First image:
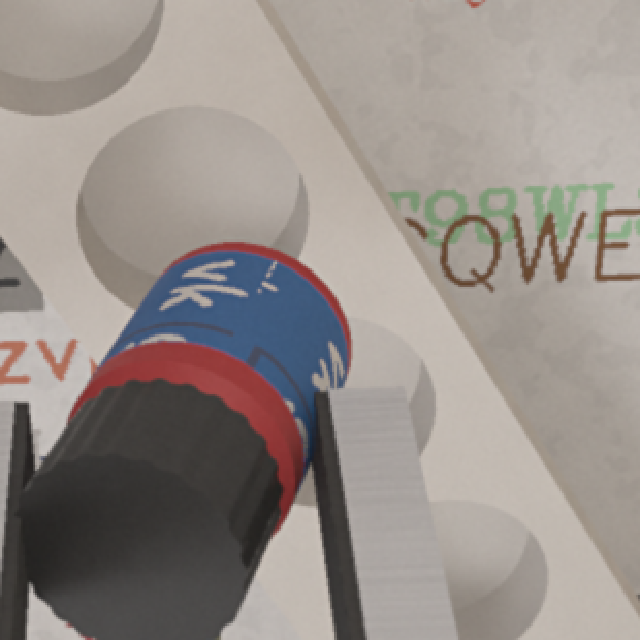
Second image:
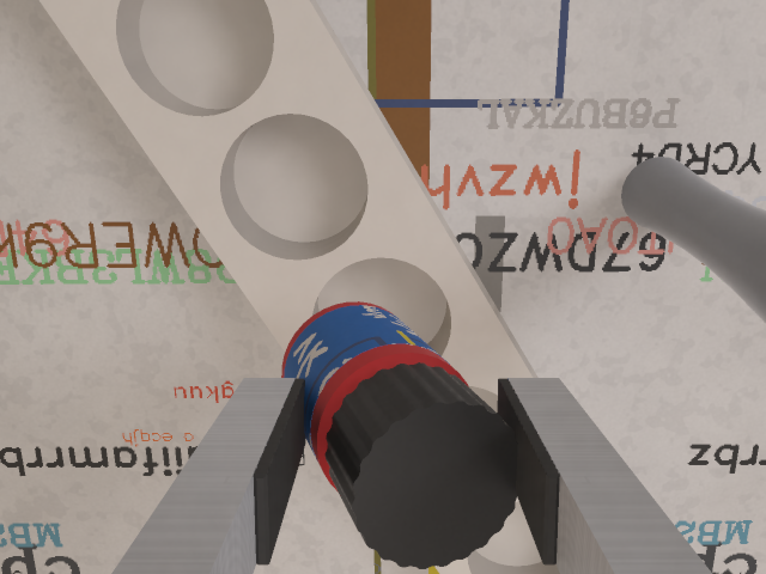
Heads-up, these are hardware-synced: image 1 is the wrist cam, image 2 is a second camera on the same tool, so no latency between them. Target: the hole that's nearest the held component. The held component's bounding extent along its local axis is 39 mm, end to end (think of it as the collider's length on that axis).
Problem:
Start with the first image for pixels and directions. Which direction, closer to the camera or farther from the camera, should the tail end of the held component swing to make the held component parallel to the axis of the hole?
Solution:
closer

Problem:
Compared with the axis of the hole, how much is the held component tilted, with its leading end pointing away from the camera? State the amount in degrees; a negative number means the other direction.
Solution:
-1.7

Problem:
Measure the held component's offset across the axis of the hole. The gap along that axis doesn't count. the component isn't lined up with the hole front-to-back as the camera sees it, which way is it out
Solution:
back, away from the camera

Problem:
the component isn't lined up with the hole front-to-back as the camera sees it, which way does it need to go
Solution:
forward, toward the camera
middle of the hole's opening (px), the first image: (192, 218)
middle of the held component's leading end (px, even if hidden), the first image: (251, 329)
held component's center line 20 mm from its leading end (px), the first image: (195, 433)
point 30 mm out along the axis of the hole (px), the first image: (201, 337)
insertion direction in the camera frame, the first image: [0.00, -0.49, 0.87]
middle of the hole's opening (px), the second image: (381, 324)
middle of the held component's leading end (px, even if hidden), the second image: (346, 363)
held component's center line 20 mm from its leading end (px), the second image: (386, 415)
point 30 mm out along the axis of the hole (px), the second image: (379, 397)
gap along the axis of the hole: 23.4 mm
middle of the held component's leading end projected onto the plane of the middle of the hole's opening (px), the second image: (353, 311)
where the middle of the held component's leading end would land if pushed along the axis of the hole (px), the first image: (239, 238)

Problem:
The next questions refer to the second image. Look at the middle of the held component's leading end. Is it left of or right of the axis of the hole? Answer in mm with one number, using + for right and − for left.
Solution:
-5.4

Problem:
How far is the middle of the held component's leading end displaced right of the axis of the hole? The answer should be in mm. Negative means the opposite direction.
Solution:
-5.4

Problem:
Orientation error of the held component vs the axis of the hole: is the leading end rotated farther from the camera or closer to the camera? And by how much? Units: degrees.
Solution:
4.7° farther

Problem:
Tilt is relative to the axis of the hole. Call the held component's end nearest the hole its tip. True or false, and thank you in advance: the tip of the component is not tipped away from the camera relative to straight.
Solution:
False
